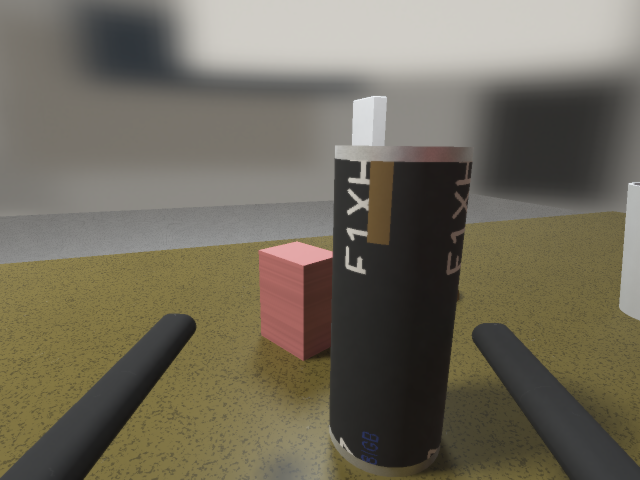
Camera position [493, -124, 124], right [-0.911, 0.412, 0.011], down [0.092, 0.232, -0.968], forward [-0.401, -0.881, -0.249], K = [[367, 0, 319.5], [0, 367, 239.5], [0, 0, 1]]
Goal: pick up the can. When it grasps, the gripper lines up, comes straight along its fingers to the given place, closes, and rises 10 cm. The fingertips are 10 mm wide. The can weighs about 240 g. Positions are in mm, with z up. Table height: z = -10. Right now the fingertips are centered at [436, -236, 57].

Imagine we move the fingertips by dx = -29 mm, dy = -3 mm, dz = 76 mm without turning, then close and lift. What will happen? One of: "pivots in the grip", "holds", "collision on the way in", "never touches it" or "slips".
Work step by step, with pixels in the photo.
Open fingertips: [264, 118] and [549, 120]
Their height above the table: 143 mm
Way in: clear.
Between the pads: nothing. They close 4 mm to the side of it.
Answer: never touches it
